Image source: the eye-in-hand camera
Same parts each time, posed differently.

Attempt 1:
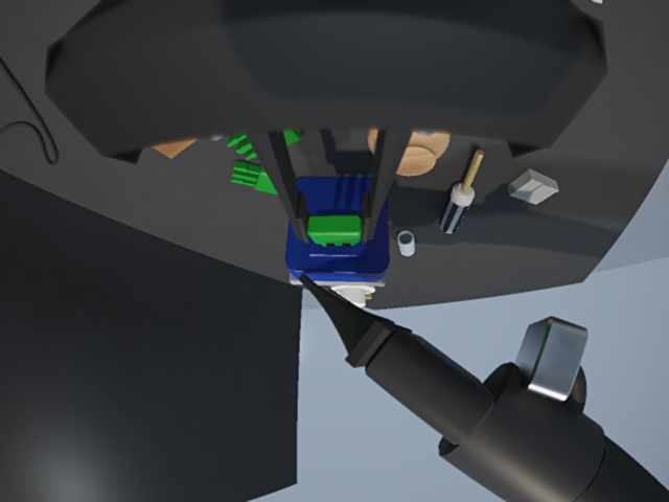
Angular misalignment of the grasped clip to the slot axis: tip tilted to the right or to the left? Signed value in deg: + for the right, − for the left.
2

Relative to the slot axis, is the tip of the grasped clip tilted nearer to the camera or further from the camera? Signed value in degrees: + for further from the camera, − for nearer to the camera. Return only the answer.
12

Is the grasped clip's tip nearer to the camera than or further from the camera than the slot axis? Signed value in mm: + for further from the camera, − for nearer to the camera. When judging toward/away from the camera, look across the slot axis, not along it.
-4.1
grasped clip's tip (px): (338, 240)
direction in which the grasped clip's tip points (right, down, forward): [0.03, 0.12, 0.99]

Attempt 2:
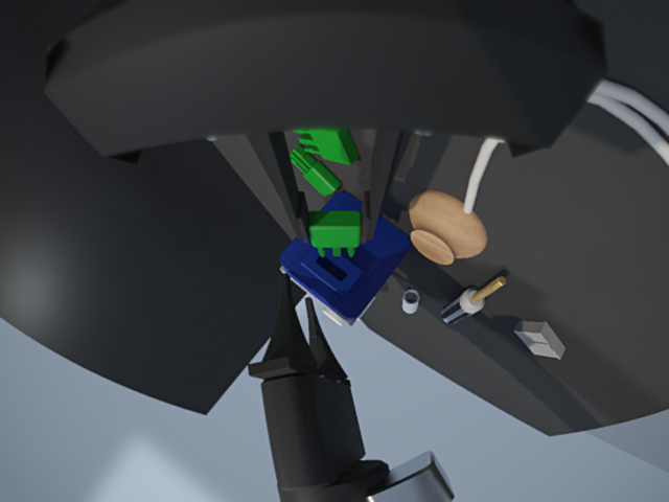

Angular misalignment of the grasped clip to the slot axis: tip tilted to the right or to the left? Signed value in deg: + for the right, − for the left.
2

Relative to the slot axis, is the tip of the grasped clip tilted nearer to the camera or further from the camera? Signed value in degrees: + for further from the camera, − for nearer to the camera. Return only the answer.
-2

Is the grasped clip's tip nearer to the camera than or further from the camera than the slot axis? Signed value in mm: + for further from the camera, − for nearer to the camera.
4.4
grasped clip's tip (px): (337, 251)
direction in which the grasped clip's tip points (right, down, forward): [0.00, 0.33, 0.94]

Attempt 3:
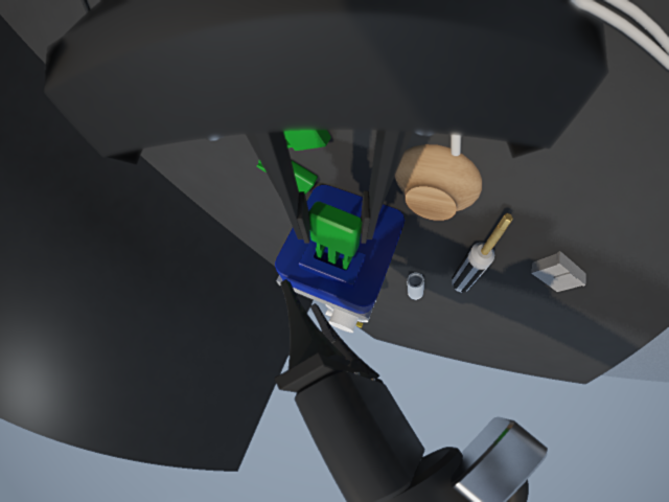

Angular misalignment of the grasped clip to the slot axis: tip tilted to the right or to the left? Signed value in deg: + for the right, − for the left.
-2

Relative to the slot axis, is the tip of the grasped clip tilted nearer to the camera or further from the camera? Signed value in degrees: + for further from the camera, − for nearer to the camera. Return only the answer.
-5

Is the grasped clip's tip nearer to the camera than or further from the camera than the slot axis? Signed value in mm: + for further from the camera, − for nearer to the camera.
-1.6
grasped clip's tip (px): (334, 258)
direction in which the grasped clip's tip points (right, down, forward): [-0.04, 0.47, 0.88]

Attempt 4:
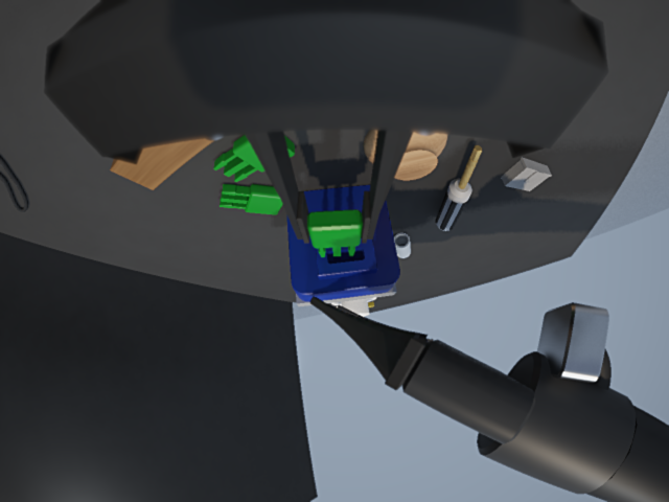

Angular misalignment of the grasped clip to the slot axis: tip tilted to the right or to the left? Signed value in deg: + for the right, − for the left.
1

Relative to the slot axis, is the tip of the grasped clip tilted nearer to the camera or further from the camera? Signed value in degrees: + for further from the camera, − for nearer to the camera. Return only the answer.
1

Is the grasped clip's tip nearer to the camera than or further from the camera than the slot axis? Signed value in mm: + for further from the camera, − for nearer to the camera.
1.3
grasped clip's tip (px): (337, 251)
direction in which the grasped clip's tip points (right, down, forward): [0.00, 0.33, 0.94]

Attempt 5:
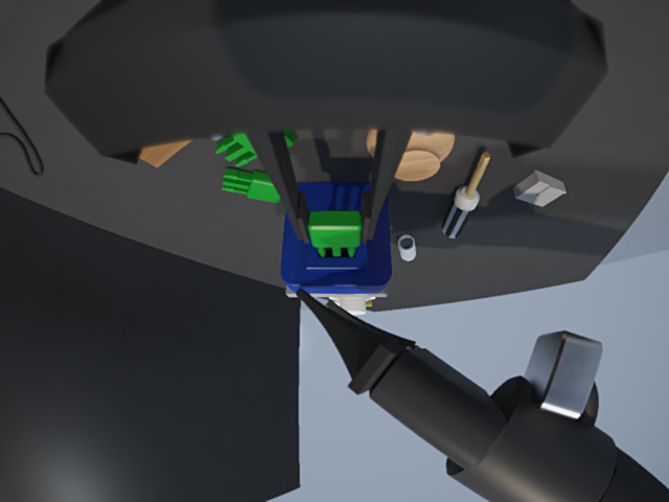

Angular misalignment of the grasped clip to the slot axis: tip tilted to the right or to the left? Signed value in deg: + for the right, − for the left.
0

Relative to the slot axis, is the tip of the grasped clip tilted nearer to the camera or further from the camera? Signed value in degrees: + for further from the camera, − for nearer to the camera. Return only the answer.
0

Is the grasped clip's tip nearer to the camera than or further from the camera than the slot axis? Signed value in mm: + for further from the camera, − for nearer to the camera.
0.0
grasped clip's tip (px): (337, 251)
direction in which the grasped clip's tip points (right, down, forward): [0.00, 0.33, 0.94]

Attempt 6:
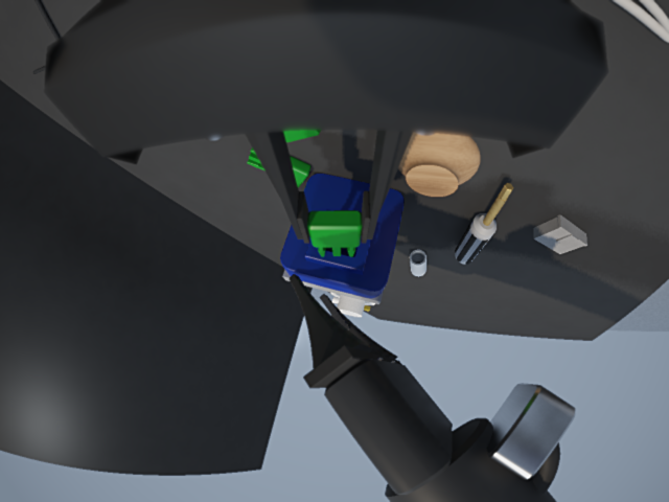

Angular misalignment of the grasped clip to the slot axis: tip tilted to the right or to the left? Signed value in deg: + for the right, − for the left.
0

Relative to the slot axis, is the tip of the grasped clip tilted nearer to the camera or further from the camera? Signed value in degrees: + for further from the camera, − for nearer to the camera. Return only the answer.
0

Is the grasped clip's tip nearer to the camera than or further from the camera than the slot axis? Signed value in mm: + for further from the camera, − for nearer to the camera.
-2.4
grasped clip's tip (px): (337, 251)
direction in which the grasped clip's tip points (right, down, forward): [0.00, 0.33, 0.94]

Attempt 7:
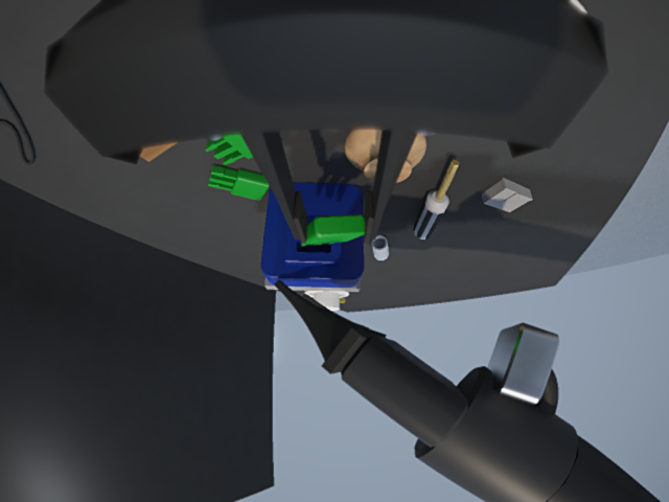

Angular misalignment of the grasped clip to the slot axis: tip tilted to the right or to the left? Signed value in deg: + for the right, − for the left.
-16

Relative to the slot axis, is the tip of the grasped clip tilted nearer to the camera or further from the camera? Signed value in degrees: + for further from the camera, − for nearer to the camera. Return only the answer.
14

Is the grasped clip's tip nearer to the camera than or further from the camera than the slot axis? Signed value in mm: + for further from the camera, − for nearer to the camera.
-1.2
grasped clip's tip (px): (316, 239)
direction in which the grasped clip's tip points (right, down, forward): [-0.36, 0.11, 0.93]

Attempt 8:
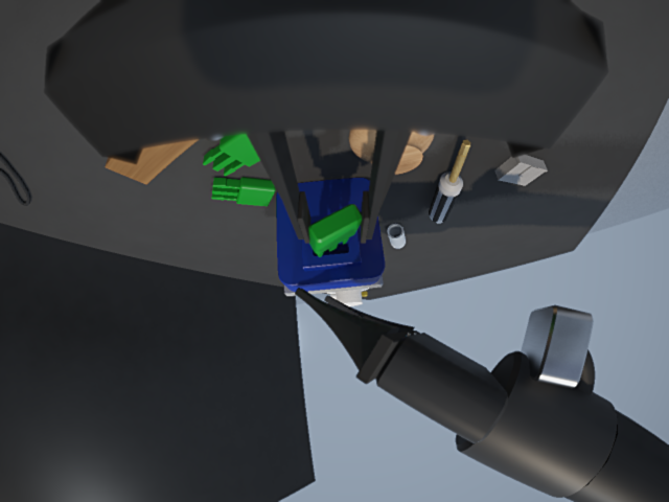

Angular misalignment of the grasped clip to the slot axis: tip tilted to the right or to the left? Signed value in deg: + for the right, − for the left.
-6

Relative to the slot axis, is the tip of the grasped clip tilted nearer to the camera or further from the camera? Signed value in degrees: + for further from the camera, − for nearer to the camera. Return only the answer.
6

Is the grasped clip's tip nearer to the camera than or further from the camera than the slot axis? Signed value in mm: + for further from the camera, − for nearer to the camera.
0.1
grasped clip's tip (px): (330, 245)
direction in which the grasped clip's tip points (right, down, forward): [-0.12, 0.22, 0.97]
